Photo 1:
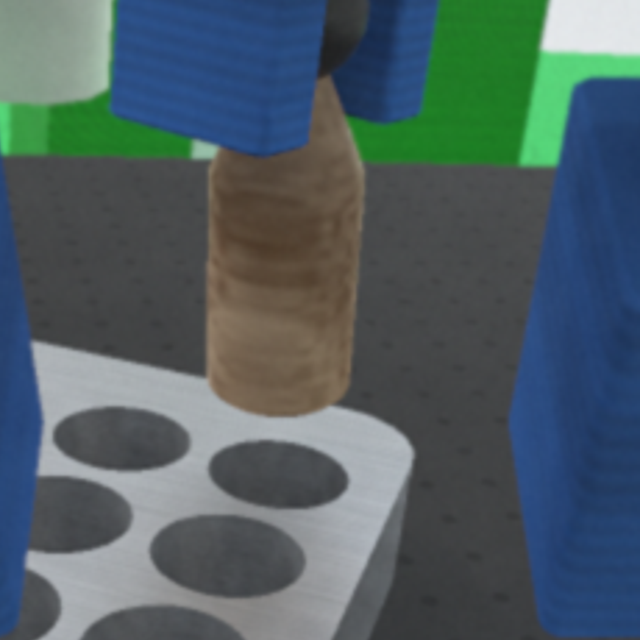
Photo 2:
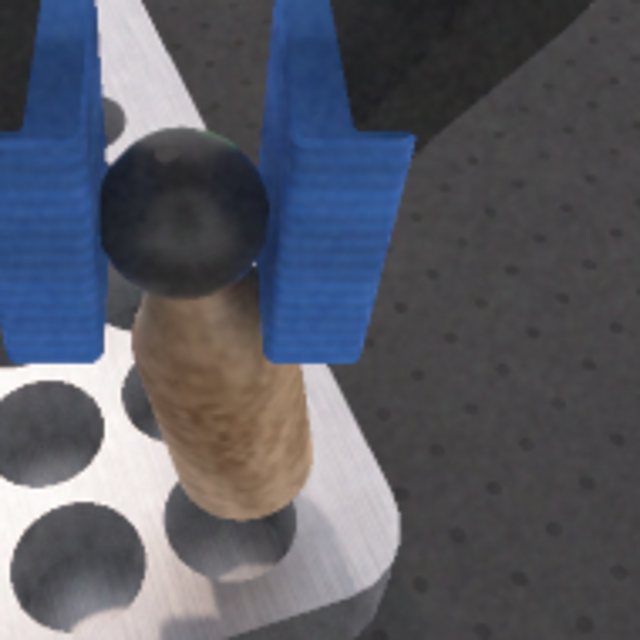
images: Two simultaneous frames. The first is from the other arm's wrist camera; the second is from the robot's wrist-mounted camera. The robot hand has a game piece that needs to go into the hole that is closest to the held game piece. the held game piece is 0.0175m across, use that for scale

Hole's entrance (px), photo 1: (278, 473)
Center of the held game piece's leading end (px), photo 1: (277, 380)
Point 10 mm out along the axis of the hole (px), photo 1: (286, 401)
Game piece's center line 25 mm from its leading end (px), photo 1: (286, 193)
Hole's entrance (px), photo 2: (229, 517)
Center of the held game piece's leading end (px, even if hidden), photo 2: (244, 456)
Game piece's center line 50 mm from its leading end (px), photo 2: (175, 185)
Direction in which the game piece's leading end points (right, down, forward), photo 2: [0.18, 0.62, 0.76]
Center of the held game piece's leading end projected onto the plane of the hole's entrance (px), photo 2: (242, 498)
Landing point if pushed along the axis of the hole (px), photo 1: (268, 461)
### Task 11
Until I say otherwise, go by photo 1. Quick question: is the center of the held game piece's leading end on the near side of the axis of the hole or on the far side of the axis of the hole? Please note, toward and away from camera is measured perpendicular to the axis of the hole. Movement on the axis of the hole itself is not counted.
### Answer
Far side
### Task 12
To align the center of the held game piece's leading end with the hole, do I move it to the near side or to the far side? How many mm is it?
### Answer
Near side, 2.9 mm
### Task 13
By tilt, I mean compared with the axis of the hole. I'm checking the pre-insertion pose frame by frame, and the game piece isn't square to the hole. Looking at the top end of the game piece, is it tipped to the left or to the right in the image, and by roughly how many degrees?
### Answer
To the left, about 3°
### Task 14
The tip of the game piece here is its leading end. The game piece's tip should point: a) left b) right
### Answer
a
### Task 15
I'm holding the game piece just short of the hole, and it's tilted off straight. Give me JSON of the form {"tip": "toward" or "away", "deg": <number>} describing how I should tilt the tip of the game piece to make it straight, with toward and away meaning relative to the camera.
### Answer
{"tip": "toward", "deg": 7}
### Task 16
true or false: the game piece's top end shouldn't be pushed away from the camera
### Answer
false
